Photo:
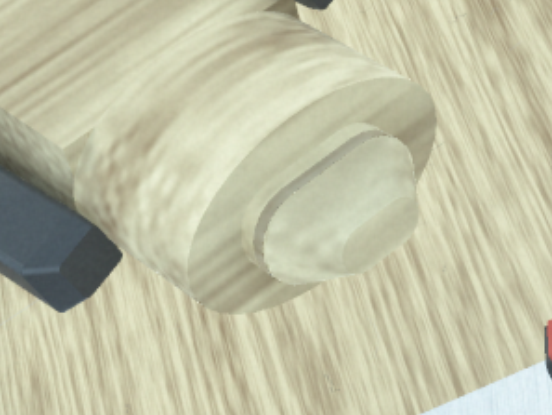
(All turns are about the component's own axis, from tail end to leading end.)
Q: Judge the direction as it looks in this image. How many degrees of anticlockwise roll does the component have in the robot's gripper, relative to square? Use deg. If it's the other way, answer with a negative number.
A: -18

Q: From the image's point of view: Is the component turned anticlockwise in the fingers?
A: no
